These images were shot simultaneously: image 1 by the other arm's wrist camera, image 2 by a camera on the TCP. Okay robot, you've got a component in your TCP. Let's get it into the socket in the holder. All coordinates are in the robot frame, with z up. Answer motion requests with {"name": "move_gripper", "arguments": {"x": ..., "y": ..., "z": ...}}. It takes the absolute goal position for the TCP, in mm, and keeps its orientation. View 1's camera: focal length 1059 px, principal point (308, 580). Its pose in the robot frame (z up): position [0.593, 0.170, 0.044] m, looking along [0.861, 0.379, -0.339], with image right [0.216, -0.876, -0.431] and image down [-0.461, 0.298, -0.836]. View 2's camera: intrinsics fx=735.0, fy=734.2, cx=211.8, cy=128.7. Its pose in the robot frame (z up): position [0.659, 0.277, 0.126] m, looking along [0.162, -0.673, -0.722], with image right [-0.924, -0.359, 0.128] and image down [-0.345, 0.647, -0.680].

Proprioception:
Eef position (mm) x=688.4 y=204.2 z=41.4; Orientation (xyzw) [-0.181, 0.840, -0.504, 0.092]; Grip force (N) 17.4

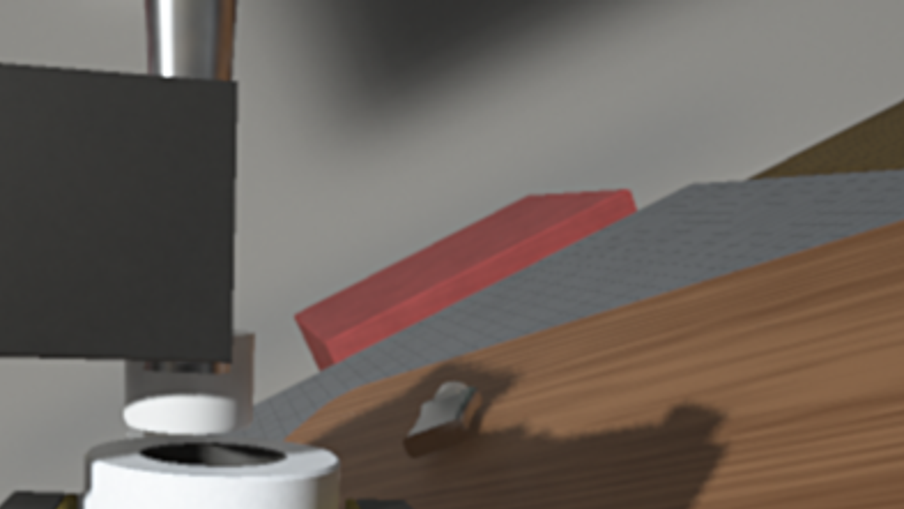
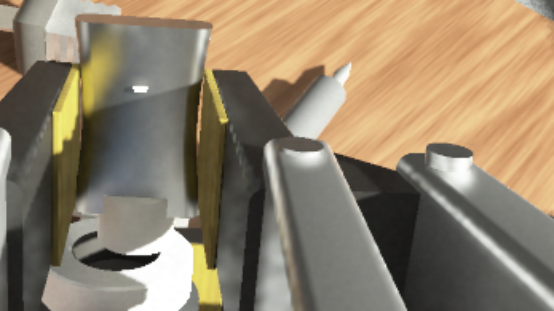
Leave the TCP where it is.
{"name": "move_gripper", "arguments": {"x": 688.4, "y": 204.2, "z": 41.4}}
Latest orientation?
[-0.181, 0.840, -0.504, 0.092]
